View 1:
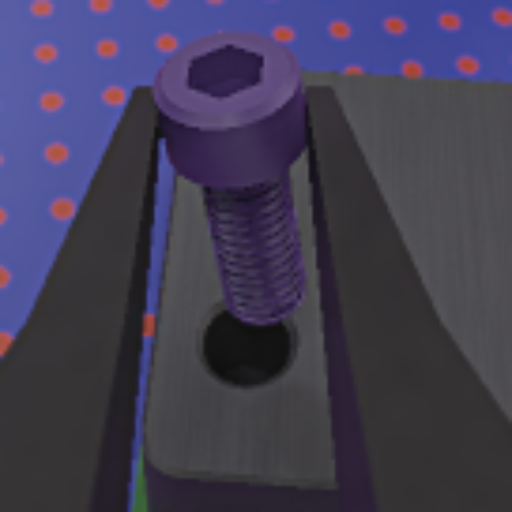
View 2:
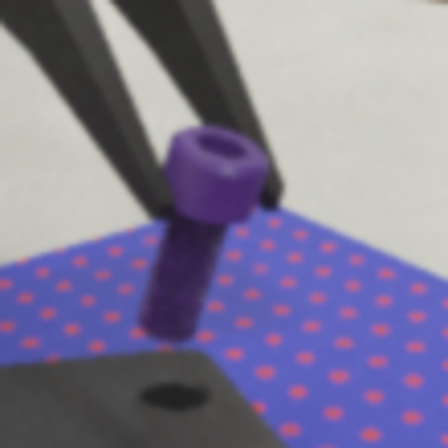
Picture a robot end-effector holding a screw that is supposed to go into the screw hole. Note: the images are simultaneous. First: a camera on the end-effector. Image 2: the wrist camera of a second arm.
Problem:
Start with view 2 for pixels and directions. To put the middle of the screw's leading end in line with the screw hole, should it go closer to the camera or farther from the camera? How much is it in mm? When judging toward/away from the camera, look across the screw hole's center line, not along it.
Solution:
farther, 0.4 mm

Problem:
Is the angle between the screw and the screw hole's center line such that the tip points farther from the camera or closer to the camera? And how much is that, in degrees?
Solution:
farther, 7°

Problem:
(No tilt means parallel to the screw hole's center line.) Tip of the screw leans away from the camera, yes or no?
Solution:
Yes

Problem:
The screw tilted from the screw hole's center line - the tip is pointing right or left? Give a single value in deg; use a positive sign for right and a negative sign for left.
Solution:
-12

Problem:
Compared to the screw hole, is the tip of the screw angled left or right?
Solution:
Left.
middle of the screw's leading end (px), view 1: (265, 292)
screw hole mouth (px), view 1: (246, 340)
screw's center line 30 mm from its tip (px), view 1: (228, 92)
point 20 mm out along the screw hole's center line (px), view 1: (248, 248)
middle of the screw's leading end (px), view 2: (164, 327)
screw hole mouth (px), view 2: (173, 392)
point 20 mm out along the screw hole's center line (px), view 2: (180, 278)
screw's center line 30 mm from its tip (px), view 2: (216, 163)
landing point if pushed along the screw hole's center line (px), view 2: (160, 393)
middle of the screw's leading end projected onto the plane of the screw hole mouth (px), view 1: (264, 344)
